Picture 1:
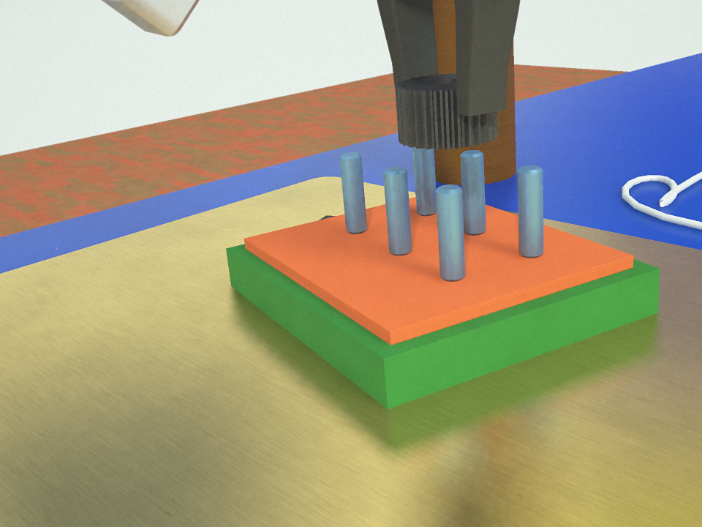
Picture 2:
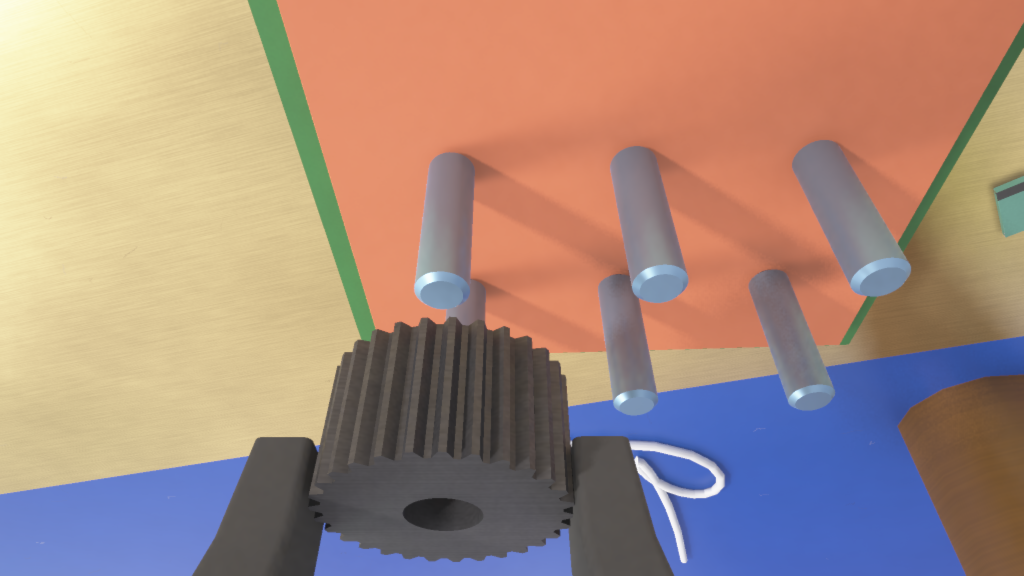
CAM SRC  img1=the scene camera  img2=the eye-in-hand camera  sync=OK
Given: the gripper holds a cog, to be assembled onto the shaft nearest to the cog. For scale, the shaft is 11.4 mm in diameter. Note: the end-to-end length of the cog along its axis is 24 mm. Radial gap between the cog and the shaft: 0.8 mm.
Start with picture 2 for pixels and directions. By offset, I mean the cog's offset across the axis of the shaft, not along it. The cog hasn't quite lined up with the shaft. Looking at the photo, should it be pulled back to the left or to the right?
It should be pulled back to the left.
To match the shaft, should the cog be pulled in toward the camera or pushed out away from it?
Pulled in
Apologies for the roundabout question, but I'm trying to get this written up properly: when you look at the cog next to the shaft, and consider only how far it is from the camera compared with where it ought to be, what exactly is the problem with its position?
It's too far from the camera
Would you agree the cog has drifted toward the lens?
No
